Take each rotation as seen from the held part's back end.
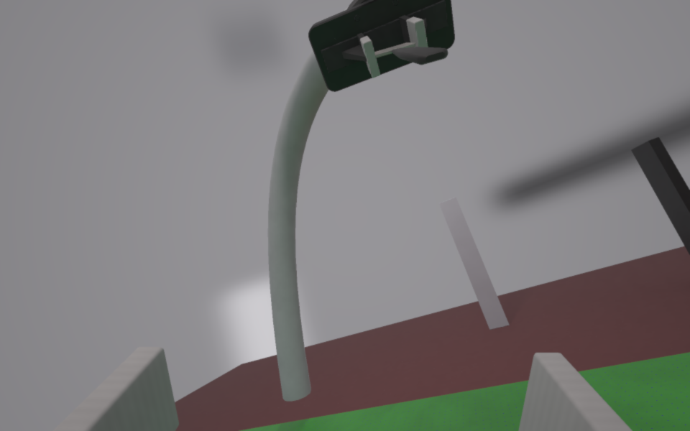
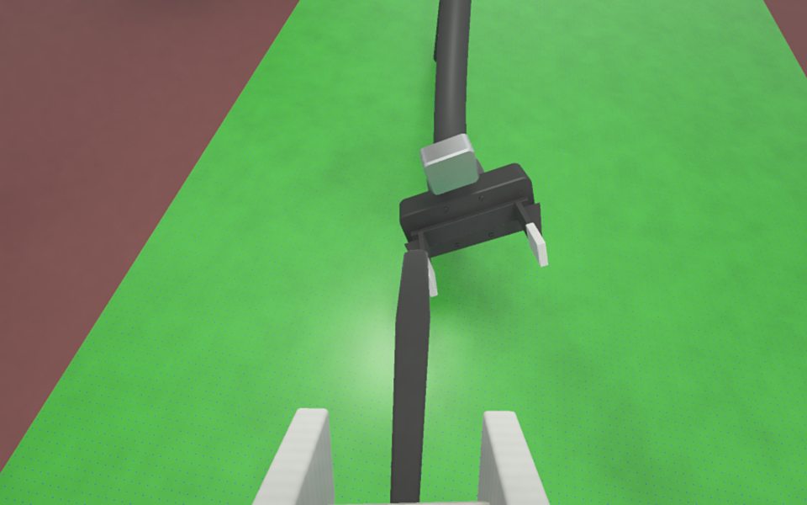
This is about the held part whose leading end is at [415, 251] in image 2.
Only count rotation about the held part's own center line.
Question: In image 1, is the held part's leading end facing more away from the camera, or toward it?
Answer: Toward
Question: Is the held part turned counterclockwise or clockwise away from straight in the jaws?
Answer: Counterclockwise
